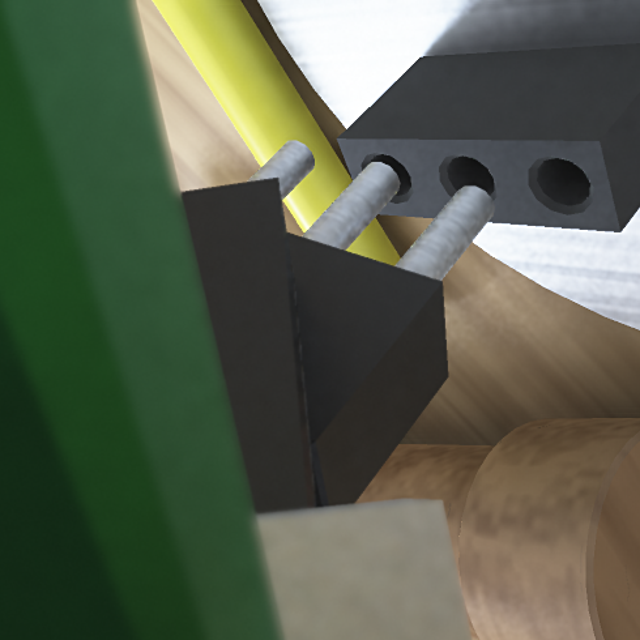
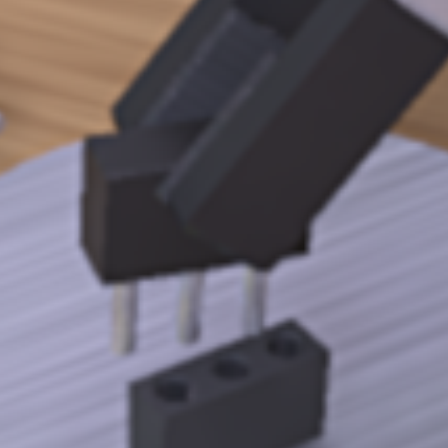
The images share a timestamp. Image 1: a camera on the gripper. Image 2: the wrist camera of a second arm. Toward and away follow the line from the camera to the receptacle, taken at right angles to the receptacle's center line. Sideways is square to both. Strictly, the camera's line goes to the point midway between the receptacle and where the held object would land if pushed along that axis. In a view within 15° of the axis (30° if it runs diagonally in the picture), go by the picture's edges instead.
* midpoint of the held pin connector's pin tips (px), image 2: (186, 337)
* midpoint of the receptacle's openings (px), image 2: (230, 366)

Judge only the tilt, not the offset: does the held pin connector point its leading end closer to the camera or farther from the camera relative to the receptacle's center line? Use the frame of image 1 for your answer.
farther

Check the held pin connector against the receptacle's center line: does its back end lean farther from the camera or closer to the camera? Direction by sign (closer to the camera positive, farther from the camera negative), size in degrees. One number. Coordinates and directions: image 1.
2
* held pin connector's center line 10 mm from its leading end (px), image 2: (191, 268)

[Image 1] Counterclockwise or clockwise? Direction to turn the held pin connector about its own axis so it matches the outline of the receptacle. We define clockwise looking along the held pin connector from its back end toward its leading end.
counterclockwise

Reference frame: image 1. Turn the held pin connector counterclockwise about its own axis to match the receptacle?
yes
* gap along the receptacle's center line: 4.2 mm

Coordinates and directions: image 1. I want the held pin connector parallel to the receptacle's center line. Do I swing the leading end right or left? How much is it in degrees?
1 degree right
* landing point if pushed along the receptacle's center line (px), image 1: (411, 148)
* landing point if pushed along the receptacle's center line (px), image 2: (185, 364)
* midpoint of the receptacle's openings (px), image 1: (467, 181)
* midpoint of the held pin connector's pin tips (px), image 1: (382, 178)
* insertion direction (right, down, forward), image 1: [0.62, -0.65, 0.44]
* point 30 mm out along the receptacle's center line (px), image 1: (235, 441)
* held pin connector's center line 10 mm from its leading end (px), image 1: (312, 255)
